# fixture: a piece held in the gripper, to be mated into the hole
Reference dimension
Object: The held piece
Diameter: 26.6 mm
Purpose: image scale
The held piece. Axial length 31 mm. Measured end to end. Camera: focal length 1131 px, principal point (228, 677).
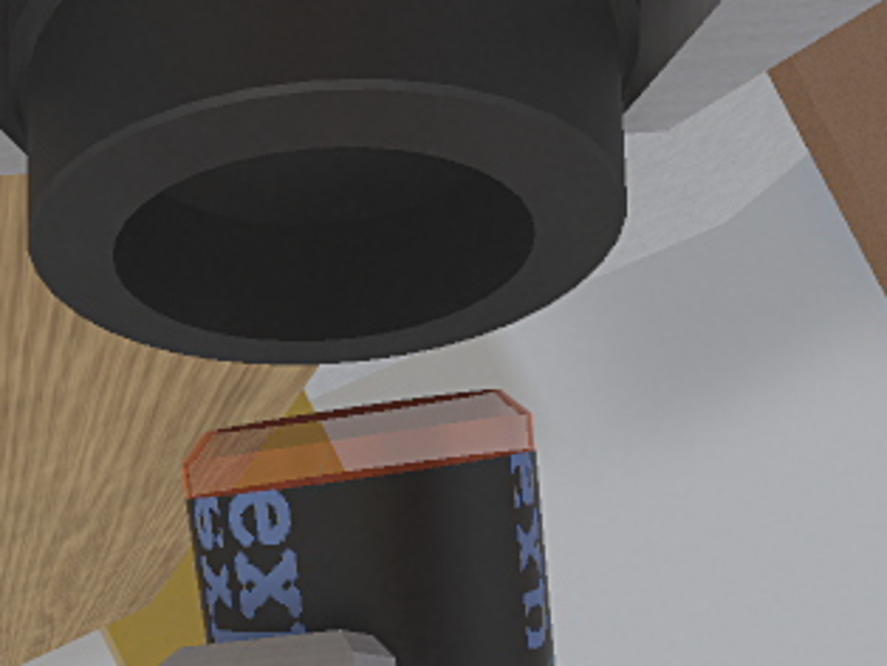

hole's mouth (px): (320, 261)
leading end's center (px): (349, 412)
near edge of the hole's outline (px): (315, 148)
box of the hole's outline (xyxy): [113, 147, 534, 341]
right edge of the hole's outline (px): (532, 248)
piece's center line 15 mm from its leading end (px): (372, 606)
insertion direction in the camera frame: [-0.02, -1.00, 0.09]
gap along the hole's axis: 13.9 mm
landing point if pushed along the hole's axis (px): (344, 236)
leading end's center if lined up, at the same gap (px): (325, 429)

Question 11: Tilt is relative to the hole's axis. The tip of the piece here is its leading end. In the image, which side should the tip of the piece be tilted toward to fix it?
Right

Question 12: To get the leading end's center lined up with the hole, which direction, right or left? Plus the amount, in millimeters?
left, 1.9 mm

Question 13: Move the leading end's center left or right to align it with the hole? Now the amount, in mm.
left, 1.9 mm

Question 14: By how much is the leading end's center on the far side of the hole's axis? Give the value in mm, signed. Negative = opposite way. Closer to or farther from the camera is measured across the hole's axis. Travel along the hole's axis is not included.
-4.0

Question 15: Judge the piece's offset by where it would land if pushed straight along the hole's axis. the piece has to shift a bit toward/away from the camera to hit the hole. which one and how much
away, 4.0 mm

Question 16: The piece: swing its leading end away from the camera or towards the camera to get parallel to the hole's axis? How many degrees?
away, 16 deg

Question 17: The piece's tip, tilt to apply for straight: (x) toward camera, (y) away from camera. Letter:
y
